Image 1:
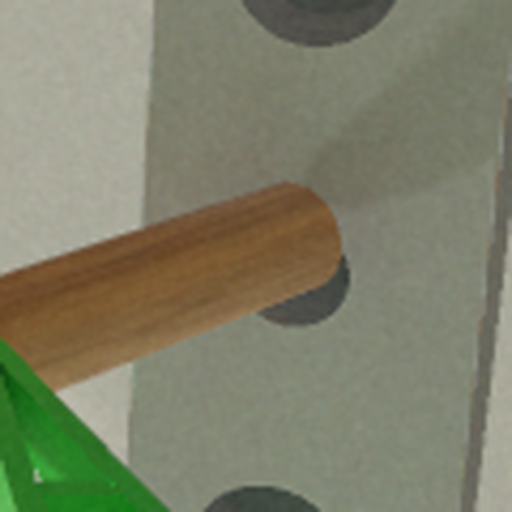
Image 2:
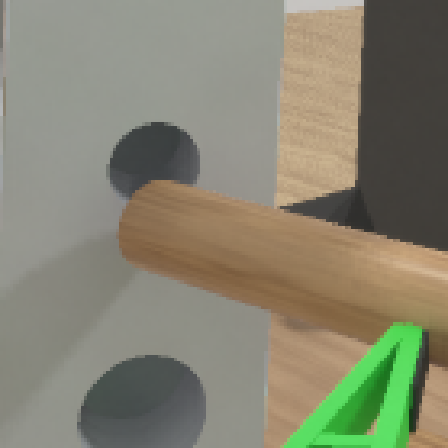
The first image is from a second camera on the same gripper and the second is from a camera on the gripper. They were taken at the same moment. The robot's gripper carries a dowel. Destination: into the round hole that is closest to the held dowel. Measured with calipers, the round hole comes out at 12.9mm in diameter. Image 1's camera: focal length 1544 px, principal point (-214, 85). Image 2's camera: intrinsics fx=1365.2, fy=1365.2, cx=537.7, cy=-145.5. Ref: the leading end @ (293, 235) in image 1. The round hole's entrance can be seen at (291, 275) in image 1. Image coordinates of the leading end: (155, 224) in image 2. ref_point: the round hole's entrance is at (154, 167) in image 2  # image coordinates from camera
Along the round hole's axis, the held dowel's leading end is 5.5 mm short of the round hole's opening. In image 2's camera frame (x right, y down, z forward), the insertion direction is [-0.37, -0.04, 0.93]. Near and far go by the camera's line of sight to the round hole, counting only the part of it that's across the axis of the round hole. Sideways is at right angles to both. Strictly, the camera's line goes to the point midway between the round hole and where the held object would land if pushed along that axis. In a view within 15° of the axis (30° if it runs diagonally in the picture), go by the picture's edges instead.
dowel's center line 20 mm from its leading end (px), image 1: (176, 278)
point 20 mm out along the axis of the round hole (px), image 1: (273, 337)
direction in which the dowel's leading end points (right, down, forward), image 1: [0.81, -0.17, 0.56]
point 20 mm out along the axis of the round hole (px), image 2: (172, 205)
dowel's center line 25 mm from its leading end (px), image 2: (277, 260)
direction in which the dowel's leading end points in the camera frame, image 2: [-0.80, -0.02, 0.60]
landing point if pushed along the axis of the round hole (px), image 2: (151, 213)
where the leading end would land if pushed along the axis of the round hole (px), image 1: (298, 221)
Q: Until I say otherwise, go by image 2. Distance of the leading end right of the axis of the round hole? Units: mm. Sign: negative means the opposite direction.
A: -2.9
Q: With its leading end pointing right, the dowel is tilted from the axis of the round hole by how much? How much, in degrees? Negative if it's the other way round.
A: -29
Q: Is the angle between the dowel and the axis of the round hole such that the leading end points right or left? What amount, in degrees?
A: 29 degrees left
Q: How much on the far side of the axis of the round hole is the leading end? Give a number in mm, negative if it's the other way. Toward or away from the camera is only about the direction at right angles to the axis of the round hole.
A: 6.1
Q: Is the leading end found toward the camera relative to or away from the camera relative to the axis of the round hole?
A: away
